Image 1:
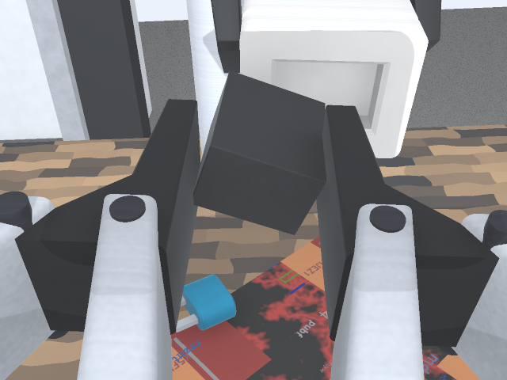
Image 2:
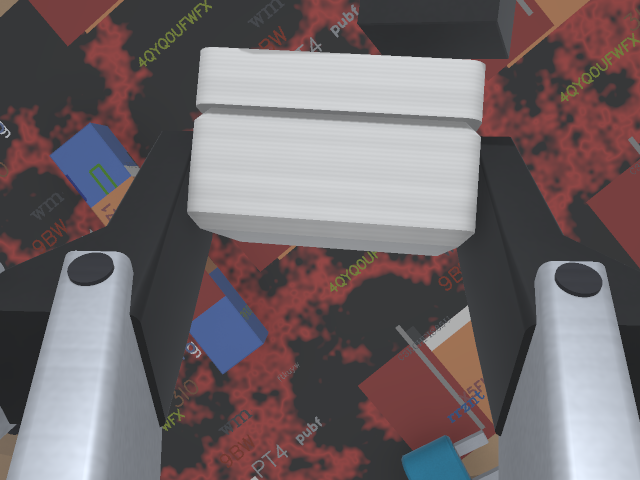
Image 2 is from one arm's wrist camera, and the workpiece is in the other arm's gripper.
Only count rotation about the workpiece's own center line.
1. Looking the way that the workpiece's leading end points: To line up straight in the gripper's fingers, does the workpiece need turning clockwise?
No

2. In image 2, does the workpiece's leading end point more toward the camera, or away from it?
Toward
